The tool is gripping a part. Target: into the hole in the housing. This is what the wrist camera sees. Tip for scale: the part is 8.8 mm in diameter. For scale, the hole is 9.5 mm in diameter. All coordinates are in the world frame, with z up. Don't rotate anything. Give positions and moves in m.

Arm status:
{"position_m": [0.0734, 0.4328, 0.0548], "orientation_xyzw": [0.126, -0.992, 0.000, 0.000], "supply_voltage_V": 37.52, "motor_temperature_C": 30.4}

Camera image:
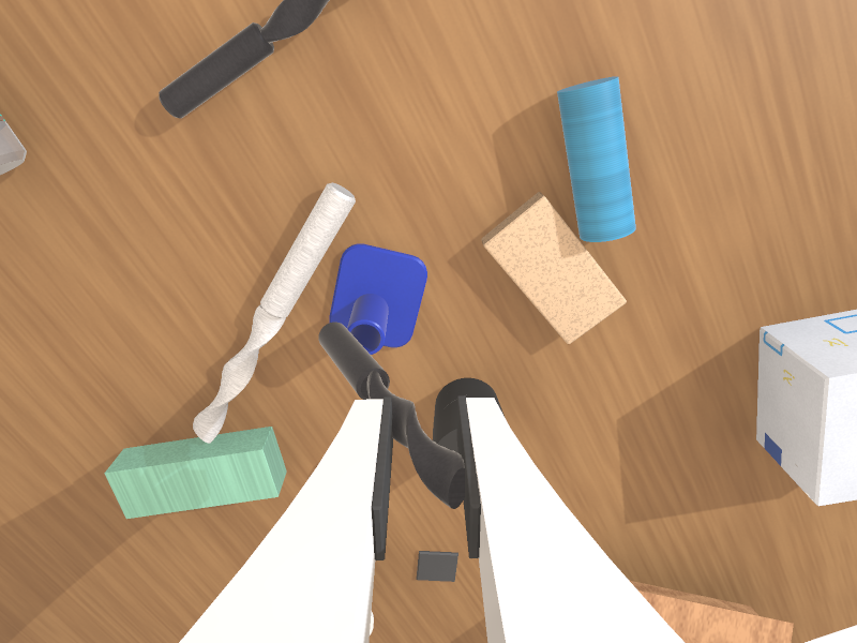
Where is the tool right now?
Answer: [0.0734, 0.4328, 0.0548]
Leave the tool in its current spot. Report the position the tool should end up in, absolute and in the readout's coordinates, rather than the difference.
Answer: [0.0734, 0.4328, 0.0548]
